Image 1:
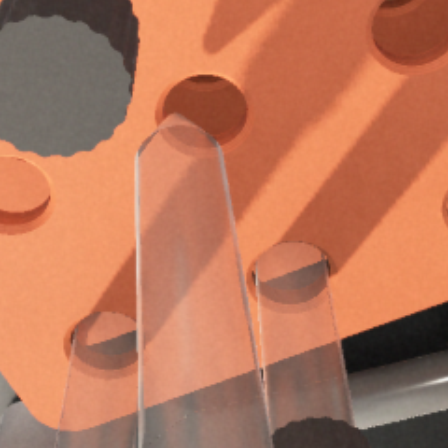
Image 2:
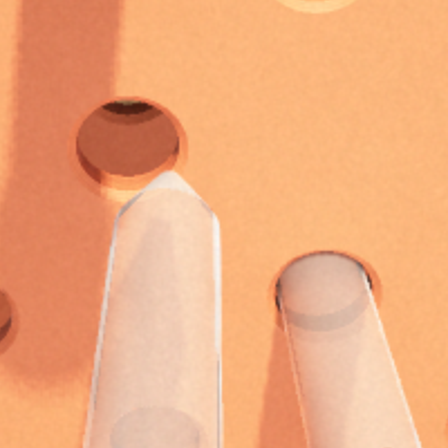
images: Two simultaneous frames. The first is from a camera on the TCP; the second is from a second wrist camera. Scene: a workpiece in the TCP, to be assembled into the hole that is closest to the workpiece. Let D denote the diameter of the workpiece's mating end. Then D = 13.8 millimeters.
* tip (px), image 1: (175, 122)
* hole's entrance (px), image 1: (205, 115)
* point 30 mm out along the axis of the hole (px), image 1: (205, 221)
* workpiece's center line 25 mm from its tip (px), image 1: (184, 213)
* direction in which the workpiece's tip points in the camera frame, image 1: [-0.09, -0.41, 0.91]
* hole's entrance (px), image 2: (127, 150)
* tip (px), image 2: (169, 181)
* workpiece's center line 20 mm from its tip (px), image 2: (164, 270)
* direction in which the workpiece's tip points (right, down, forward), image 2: [0.08, -0.44, 0.89]
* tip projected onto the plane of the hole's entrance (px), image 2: (167, 155)
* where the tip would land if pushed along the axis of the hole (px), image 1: (176, 100)

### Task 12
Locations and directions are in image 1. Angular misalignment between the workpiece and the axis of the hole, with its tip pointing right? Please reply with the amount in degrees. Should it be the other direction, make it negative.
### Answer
-4.2

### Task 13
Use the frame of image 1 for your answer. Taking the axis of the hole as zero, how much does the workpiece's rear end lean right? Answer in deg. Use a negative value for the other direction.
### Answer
4.2

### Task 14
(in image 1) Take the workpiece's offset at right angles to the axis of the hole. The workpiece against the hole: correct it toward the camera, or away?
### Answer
away

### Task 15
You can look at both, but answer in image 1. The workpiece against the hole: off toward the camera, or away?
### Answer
toward the camera

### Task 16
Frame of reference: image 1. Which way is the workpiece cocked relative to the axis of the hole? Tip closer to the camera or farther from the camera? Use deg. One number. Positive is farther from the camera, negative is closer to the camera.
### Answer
0.0

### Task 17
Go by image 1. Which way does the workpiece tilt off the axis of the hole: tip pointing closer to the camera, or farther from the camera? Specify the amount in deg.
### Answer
0.0°
